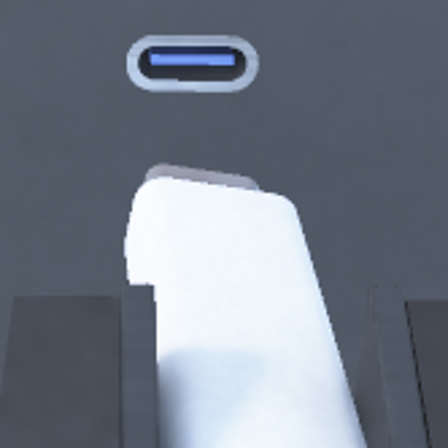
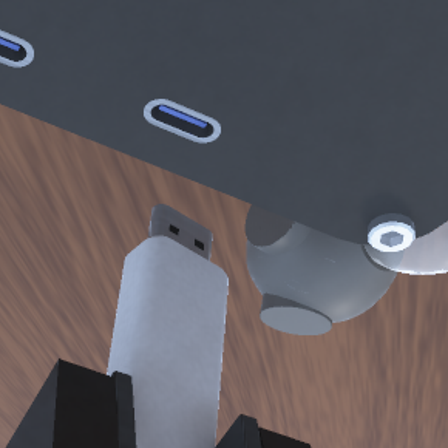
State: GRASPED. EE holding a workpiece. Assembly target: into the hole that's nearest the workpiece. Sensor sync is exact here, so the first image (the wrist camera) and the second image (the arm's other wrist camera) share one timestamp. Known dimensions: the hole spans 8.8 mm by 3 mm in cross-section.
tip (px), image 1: [201, 184]
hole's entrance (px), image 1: [192, 63]
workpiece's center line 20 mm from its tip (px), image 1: [229, 321]
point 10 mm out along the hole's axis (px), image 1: [197, 111]
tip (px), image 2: [182, 221]
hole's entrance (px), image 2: [182, 121]
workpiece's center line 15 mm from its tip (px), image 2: [170, 322]
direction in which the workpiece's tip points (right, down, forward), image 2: [0.14, -0.76, 0.64]
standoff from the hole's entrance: 18.7 mm
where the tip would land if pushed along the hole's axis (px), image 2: [190, 110]
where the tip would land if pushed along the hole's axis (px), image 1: [191, 87]

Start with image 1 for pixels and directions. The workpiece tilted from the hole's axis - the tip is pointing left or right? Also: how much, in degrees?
2° left

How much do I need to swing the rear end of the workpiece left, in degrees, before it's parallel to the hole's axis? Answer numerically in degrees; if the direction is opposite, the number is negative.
+2

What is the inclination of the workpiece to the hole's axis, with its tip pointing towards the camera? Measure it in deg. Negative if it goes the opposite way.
+1

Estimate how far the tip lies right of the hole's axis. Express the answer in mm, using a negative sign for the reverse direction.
-0.3

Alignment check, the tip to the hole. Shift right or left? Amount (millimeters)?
0.3 mm right

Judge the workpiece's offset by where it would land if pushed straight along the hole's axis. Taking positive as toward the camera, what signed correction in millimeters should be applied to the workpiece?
+2.1 mm

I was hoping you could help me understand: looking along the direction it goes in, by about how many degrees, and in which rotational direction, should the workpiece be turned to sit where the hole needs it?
10° counterclockwise

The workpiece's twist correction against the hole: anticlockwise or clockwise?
The twist correction is anticlockwise.

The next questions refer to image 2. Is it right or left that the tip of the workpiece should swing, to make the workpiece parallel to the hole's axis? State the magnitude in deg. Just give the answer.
2° left
